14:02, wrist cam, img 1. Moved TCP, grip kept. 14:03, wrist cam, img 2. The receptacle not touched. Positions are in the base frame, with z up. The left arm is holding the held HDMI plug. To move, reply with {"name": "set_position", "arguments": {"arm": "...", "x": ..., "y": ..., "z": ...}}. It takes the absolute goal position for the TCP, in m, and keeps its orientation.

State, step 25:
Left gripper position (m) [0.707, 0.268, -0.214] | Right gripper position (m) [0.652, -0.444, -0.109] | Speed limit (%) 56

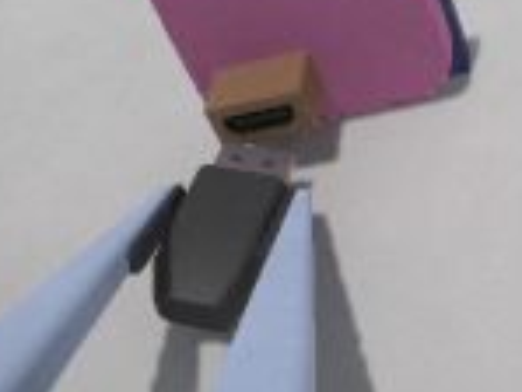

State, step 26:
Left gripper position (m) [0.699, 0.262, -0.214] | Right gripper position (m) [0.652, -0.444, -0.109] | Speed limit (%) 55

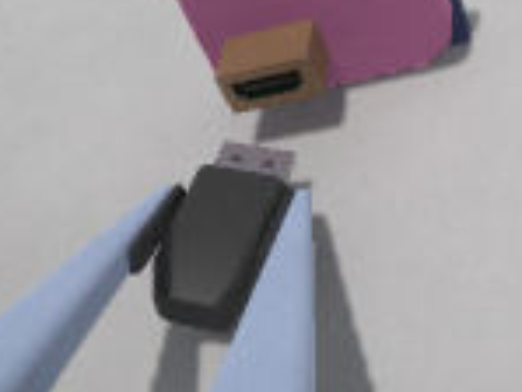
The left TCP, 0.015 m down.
{"name": "set_position", "arguments": {"arm": "left", "x": 0.699, "y": 0.262, "z": -0.229}}
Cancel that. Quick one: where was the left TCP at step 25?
[0.707, 0.268, -0.214]
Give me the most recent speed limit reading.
55%
